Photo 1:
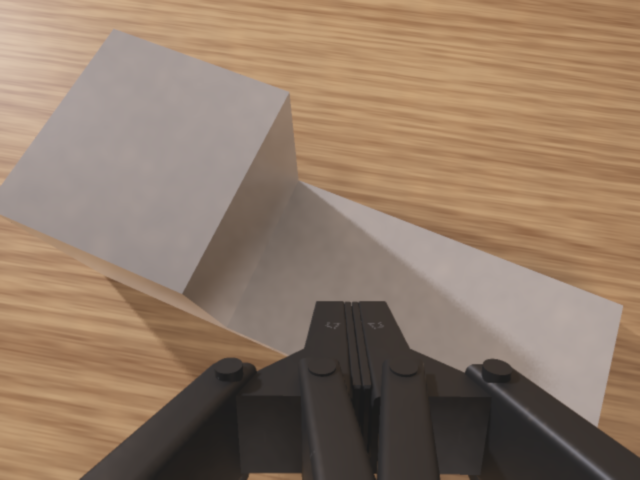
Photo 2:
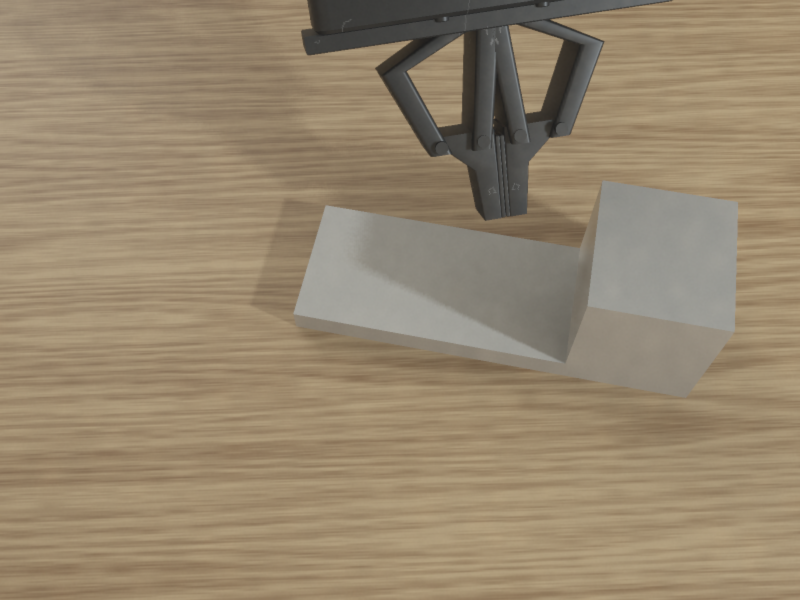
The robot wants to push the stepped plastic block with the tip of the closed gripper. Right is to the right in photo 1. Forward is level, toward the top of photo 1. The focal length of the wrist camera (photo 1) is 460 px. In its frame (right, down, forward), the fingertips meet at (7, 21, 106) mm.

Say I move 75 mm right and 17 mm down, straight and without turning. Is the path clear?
Yes
